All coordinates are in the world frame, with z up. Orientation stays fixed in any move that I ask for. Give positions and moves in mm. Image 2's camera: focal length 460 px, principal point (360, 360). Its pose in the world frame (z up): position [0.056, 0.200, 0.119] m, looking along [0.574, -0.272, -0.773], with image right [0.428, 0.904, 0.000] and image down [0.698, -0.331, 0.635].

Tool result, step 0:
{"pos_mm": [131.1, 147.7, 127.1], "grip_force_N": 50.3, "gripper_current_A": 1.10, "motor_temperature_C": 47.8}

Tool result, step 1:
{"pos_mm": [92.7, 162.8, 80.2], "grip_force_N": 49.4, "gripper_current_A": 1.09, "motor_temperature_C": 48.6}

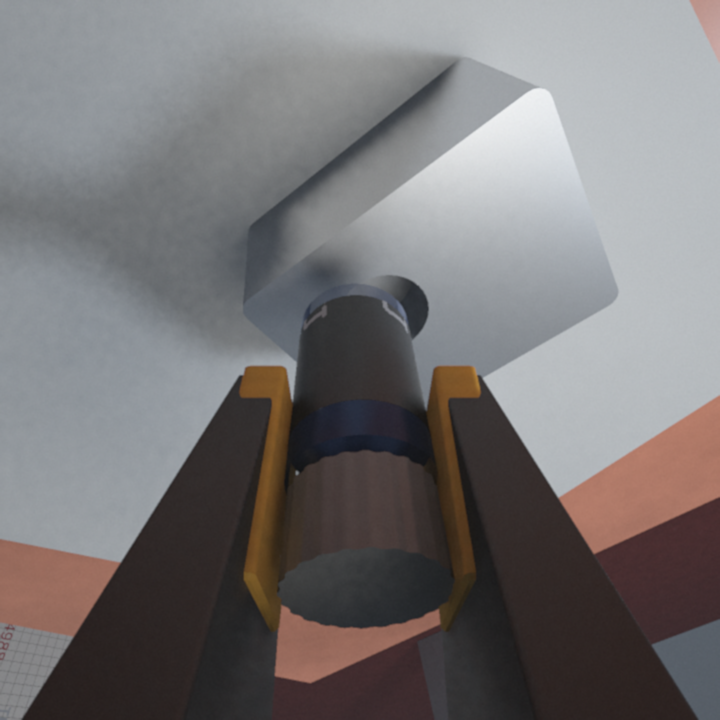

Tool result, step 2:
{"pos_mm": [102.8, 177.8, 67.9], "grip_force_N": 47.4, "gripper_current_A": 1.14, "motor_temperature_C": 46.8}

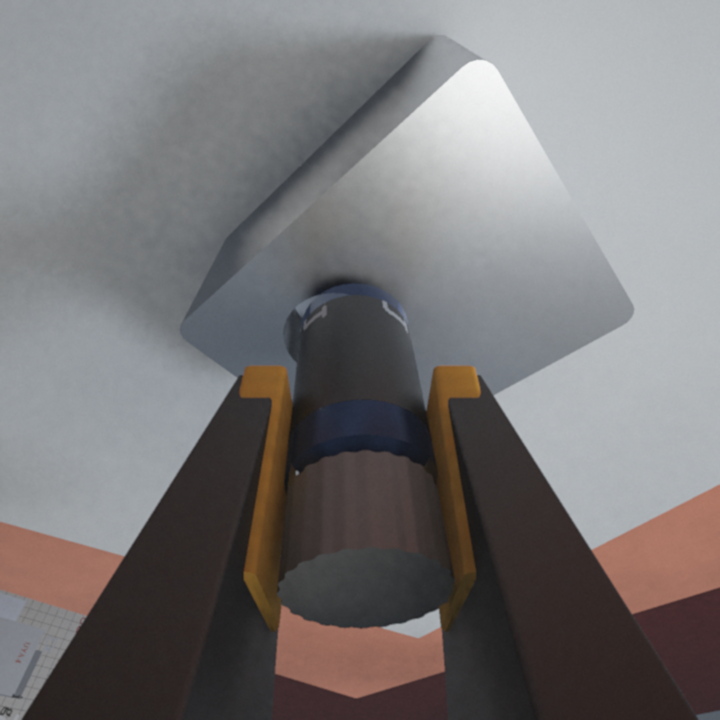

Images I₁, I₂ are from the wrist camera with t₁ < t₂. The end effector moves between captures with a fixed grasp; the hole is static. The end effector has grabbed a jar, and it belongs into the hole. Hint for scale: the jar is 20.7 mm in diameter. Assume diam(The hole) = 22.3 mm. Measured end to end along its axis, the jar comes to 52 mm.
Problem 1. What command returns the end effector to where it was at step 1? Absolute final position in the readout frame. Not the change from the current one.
[92.7, 162.8, 80.2]
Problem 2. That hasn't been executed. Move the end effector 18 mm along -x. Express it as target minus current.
[-18.0, 0.0, 0.0]
